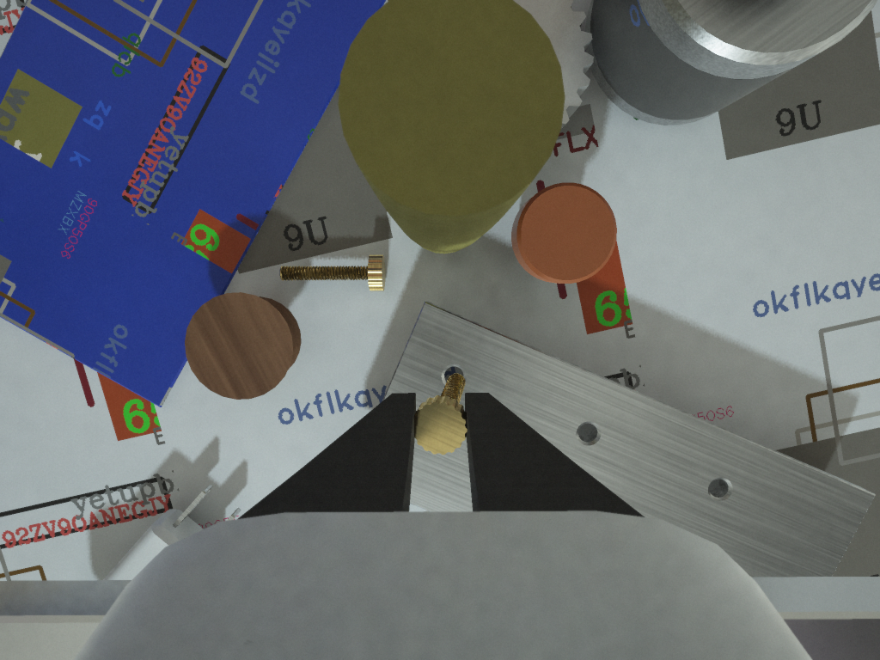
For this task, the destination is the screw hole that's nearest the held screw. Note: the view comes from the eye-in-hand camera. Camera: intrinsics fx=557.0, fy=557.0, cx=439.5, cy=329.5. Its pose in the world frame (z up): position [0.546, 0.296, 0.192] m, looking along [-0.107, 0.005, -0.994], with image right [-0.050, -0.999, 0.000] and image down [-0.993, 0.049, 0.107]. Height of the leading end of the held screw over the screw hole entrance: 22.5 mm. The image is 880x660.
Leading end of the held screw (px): (456, 381)
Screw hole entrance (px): (454, 376)
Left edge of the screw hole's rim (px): (444, 376)
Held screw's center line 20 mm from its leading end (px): (447, 406)
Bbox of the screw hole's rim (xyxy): [444, 366, 463, 386]
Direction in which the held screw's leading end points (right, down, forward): [0.14, -0.21, 0.97]
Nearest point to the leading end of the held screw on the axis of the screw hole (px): (456, 392)
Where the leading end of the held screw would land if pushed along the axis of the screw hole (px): (454, 367)
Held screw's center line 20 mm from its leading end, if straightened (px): (459, 398)
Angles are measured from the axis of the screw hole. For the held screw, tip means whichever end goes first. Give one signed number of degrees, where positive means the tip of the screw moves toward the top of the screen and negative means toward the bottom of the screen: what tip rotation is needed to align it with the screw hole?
-6
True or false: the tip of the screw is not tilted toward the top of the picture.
False
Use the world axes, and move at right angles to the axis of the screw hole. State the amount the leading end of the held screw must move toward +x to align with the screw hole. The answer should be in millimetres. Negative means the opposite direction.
-2.9
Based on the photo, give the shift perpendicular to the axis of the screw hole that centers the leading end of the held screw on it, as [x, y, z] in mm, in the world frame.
[-2.9, 0.3, 0.0]
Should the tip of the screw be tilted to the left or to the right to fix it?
The tip should be tilted to the left.
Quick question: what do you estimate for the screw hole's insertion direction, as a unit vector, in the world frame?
[0.00, 0.00, -1.00]
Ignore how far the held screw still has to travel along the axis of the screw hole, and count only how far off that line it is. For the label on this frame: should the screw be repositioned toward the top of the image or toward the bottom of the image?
Bottom
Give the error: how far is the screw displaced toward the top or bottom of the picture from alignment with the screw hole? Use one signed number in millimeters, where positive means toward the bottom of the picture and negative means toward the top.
-2.9 mm
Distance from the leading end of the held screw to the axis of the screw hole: 2.9 mm
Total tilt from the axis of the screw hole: 10 degrees
